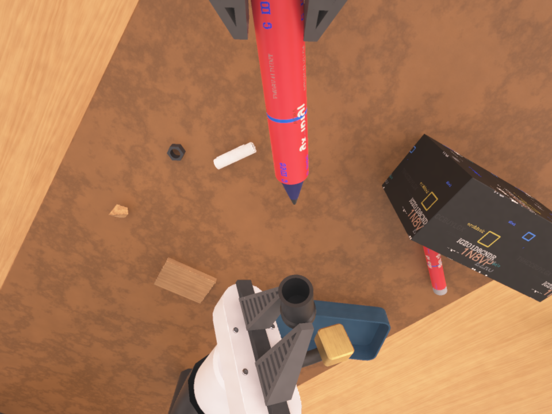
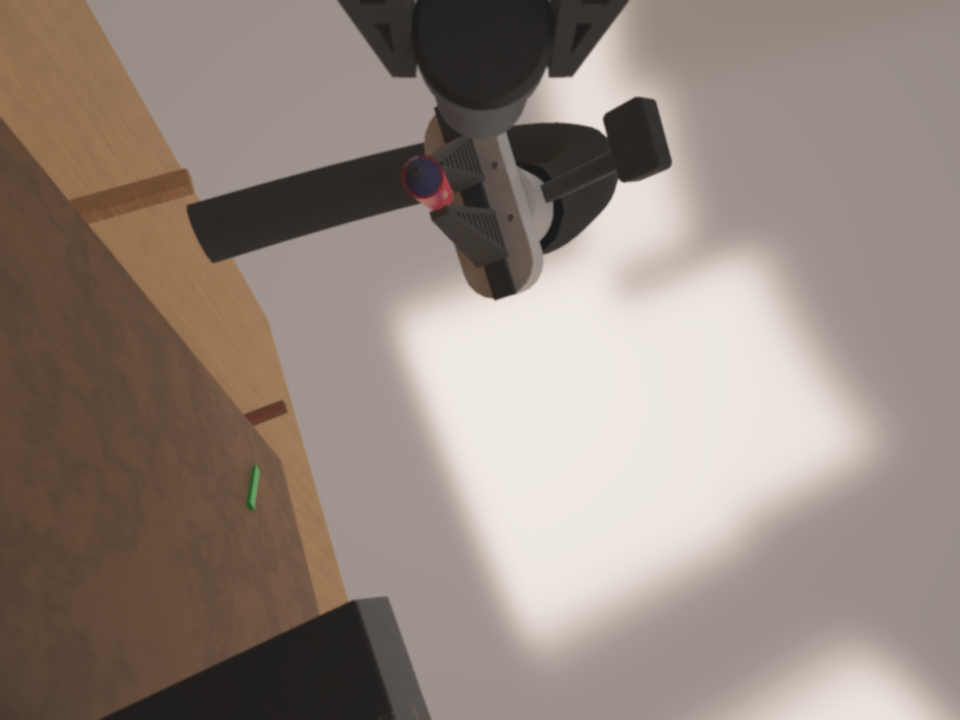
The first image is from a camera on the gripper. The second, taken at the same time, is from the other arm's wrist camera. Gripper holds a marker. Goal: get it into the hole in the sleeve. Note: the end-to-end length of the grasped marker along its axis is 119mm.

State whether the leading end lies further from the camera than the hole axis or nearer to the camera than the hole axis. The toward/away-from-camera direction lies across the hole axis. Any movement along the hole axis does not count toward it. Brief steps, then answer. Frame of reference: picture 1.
Picture 1: leading end at [294, 203], hole at [295, 290]
Picture 2: leading end at [415, 168], hole at [481, 89]
Let g be the gap along the axis, d the offset away from picture 1's camera, and s the offset to the right in picture 1
s ≈ 4.6 mm
In picture 1 it looks 47.9 mm out along the axis: 0.43 g + 0.9 d - 0.02 s = 47.9
In picture 2 it looks -23.0 mm across the axis (right is positive): -0.96 d + 0.29 s = -23.0
Solving: g = 58.6 mm, d = 25.3 mm
=> Further

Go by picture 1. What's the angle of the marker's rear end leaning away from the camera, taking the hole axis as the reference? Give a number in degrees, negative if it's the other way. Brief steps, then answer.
If it were straight, the marker would be seen about 42° from end-on
It's seen about 42° from end-on
Its rear end leans 42 - 42 = 0°
=> 0

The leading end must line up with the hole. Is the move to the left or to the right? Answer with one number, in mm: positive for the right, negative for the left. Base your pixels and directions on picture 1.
-4.6
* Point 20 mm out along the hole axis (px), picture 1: [293, 275]
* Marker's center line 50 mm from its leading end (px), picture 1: [288, 130]
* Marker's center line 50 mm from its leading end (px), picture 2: [428, 184]
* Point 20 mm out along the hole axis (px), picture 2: [480, 109]
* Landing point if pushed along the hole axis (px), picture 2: [390, 137]
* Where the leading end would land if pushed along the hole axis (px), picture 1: [298, 256]

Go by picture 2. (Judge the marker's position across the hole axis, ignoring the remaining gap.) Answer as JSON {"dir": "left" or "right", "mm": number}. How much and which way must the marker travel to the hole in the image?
{"dir": "right", "mm": 23.3}

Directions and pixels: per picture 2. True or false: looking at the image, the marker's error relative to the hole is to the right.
False
